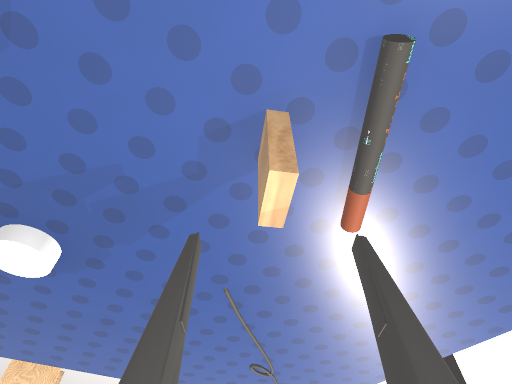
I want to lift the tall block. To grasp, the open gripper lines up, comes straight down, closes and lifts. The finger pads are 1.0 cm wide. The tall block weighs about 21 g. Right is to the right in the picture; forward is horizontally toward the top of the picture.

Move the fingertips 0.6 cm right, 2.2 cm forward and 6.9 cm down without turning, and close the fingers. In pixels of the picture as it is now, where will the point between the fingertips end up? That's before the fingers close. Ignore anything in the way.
(283, 118)

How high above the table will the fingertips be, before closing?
2.3 cm

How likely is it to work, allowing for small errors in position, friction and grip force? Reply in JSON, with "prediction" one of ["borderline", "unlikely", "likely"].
{"prediction": "borderline"}

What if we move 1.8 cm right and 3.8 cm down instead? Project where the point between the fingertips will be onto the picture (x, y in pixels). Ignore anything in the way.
(308, 184)

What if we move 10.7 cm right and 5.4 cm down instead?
(462, 167)
